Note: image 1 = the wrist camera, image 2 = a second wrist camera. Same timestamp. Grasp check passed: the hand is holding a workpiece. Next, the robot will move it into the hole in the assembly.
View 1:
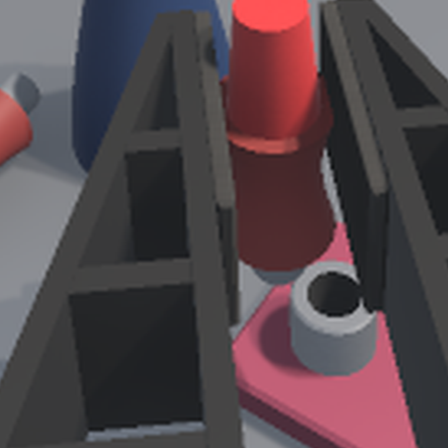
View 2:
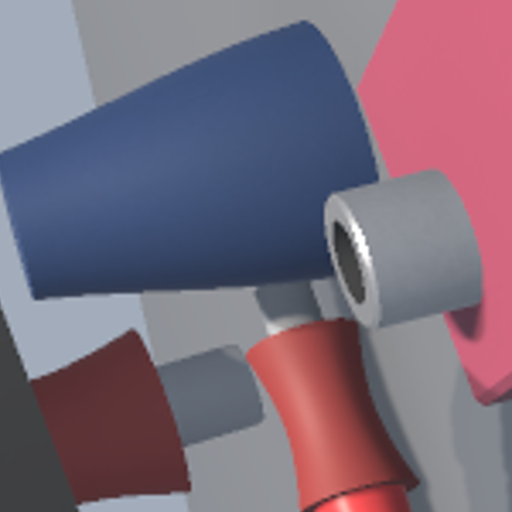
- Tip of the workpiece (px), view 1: (278, 262)
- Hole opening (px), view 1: (334, 294)
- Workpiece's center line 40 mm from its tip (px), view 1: (271, 28)
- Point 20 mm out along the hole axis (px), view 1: (336, 186)
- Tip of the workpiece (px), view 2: (248, 382)
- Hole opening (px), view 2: (348, 262)
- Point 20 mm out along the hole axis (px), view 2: (118, 320)
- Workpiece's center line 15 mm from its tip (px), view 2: (81, 433)
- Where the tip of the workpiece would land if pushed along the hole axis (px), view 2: (368, 353)
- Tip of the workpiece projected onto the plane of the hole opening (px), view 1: (279, 317)
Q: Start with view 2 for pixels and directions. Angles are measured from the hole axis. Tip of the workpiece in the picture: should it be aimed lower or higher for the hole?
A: lower
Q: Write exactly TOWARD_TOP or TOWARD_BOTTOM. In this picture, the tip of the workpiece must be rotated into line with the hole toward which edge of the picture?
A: TOWARD_BOTTOM
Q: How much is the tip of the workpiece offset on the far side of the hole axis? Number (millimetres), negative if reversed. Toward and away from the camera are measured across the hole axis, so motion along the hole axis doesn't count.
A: 3
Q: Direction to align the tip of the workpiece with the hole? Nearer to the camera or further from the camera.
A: Nearer
